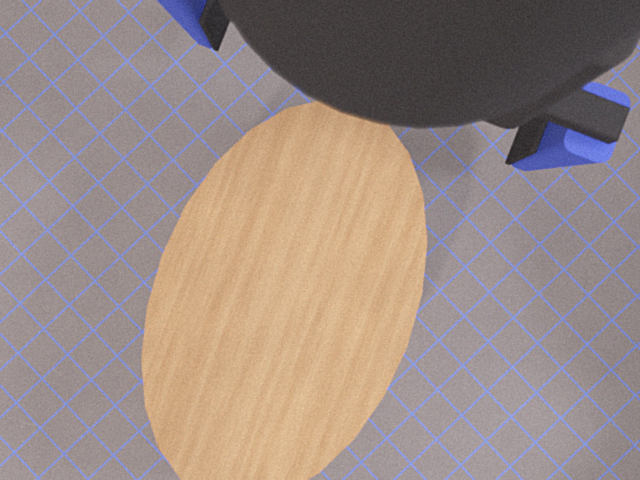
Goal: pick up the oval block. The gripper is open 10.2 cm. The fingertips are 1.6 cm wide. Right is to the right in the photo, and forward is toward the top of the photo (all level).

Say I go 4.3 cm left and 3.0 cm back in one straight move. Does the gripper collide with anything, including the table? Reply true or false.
true
